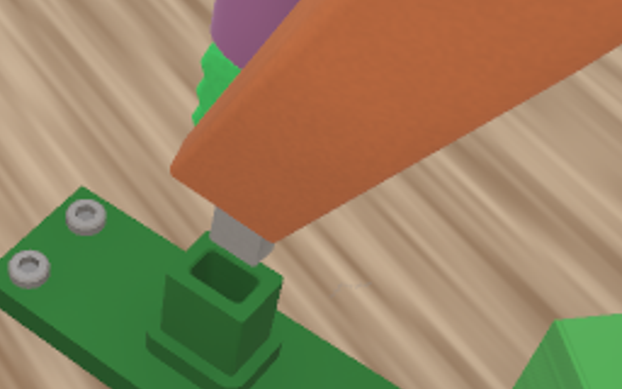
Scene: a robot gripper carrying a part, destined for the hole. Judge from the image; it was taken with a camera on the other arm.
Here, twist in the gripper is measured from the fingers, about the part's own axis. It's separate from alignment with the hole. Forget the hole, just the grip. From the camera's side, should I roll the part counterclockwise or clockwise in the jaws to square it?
counterclockwise
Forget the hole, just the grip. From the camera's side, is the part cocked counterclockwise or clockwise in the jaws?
clockwise
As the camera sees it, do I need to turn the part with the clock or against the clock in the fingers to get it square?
against
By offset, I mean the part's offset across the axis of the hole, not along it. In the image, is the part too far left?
No
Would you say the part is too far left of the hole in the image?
No
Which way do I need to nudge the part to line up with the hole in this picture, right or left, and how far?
Left, 1.4 mm
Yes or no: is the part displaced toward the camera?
Yes
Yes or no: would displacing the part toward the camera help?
No
